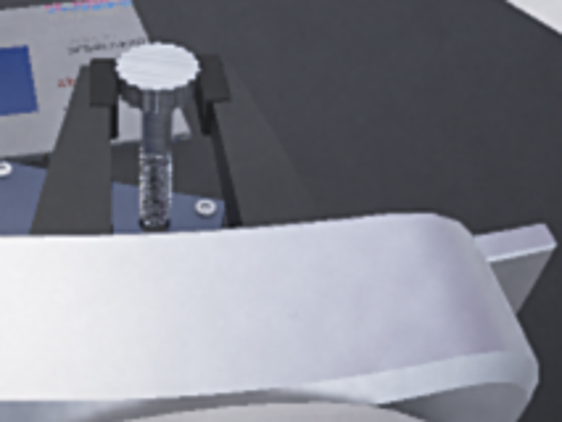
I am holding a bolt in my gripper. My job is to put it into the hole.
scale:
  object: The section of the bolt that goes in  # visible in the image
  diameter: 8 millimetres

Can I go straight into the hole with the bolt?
Yes. It's lined up and straight, so guide it straight in.

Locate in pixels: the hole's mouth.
[154, 222]

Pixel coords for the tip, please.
[154, 215]

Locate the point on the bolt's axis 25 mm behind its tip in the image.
[156, 148]

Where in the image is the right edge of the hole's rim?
[170, 222]

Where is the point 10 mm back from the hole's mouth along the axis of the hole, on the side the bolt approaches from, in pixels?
[155, 197]

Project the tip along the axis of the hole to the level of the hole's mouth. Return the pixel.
[154, 222]

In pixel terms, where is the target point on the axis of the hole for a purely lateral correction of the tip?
[154, 215]
